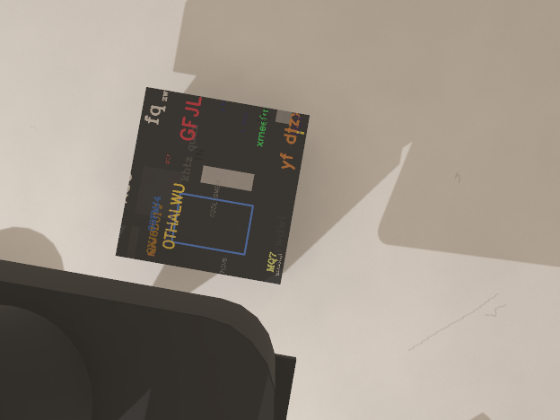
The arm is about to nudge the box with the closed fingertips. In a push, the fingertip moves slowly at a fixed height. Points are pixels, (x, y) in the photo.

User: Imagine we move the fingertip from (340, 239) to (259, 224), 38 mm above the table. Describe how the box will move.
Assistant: It slides, and turns clockwise by about 10° (seen from above).
